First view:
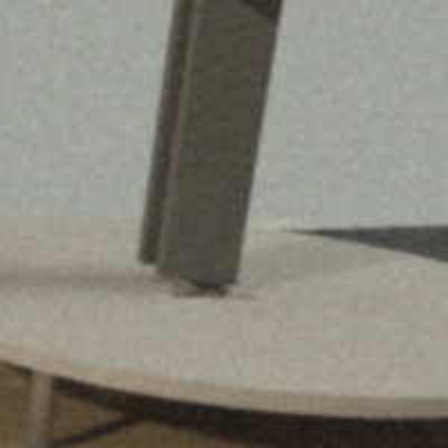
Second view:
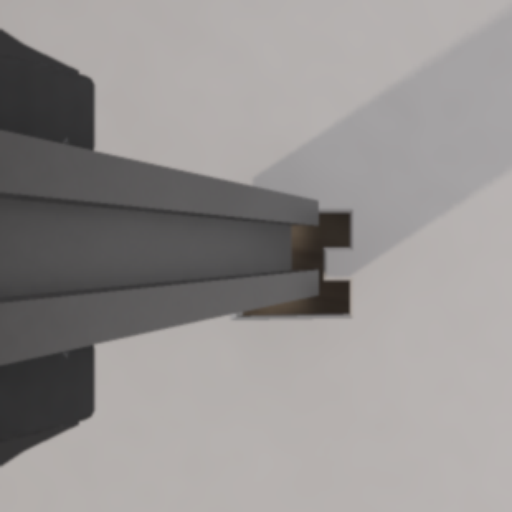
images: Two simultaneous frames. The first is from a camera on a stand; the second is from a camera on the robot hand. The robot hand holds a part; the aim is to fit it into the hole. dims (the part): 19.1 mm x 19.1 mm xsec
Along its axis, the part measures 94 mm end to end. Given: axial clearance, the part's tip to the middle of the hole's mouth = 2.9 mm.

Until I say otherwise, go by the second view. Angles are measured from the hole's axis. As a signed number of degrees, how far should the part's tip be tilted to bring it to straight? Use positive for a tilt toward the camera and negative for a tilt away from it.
+2.4°
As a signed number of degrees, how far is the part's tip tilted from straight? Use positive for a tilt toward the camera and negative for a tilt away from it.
-2.4°
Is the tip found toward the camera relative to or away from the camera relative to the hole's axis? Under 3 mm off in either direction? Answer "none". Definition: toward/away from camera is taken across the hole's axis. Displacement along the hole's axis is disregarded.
Away
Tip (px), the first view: [185, 271]
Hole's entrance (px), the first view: [203, 287]
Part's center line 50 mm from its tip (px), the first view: [218, 61]
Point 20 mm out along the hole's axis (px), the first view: [213, 205]
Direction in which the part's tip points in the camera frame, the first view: [-0.15, 0.96, 0.26]
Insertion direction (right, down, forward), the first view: [-0.11, 0.96, 0.27]
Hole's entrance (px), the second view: [292, 264]
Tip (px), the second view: [266, 247]
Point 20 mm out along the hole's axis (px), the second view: [248, 266]
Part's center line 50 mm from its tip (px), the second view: [119, 247]
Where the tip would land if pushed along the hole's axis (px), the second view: [272, 247]
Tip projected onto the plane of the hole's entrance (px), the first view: [184, 283]
